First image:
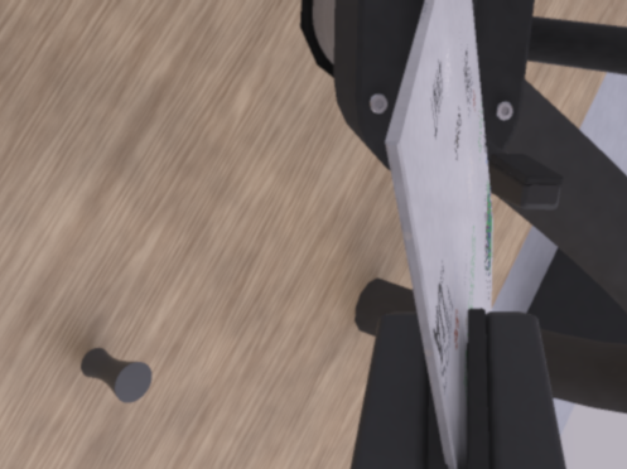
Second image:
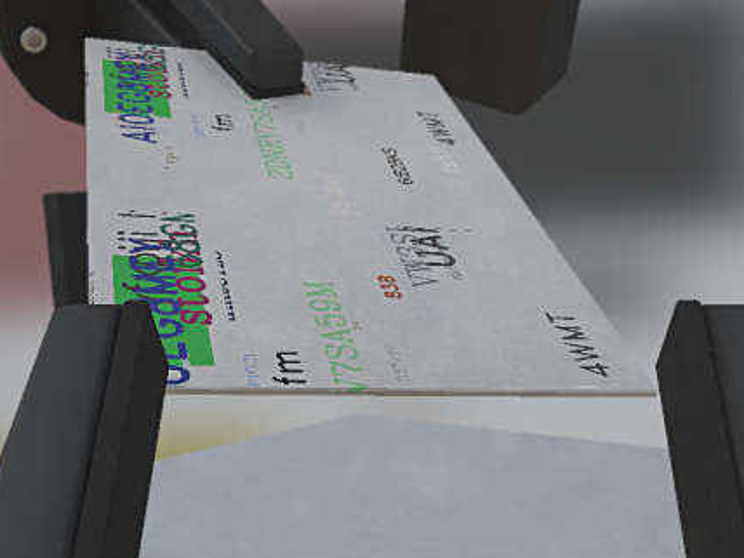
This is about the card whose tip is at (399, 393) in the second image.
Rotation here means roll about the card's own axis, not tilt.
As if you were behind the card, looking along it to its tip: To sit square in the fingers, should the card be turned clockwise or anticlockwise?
Clockwise
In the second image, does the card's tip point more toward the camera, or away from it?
Toward
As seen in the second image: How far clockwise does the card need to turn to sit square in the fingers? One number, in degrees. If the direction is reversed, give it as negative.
-7
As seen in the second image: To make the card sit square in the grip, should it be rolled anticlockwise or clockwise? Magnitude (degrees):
Anticlockwise, 7°
